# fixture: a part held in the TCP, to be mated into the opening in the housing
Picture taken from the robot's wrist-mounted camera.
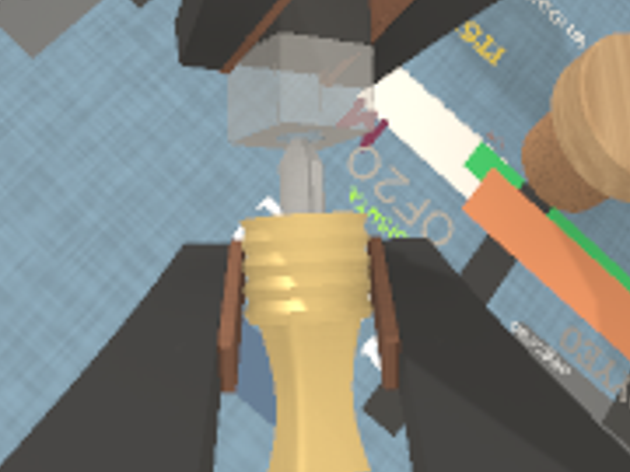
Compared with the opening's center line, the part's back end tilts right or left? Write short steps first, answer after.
Leading end at [299, 139]
30 mm back along its center line: [311, 351]
If it were straight, that would be at [305, 351]
The difference has a component of 6.5 px right
At about 7.24 px/mm, that's 6.5 / 7.24 = 0.9 mm
Its back end leans asin(0.9 / 30) = 2° that way, so its leading end points left
Final answer: right
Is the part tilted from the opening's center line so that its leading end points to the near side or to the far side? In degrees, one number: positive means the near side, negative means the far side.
3
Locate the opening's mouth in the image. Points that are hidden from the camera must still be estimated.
[299, 137]
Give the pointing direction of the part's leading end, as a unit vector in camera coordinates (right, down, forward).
[-0.06, -0.97, 0.22]
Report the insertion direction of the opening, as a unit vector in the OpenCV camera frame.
[-0.03, -0.96, 0.28]
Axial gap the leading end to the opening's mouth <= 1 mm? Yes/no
yes
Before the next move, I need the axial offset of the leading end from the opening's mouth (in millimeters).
0.2 mm
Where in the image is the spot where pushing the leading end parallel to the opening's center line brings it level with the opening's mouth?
[299, 137]
